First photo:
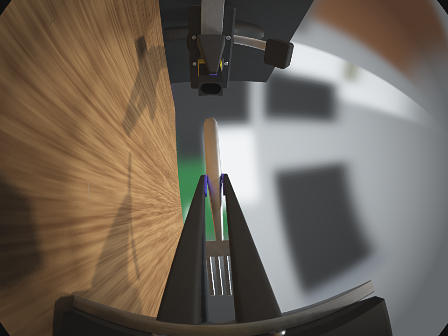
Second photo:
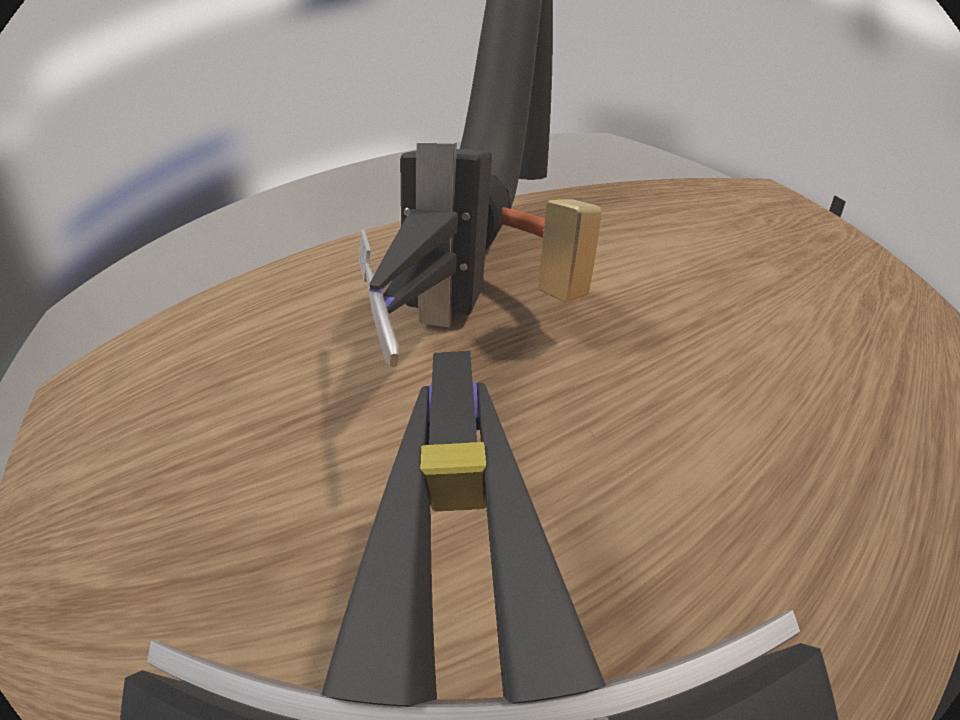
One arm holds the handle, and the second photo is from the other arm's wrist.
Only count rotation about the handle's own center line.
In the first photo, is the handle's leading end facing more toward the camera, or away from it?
away
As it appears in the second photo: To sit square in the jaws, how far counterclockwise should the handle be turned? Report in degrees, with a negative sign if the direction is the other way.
10
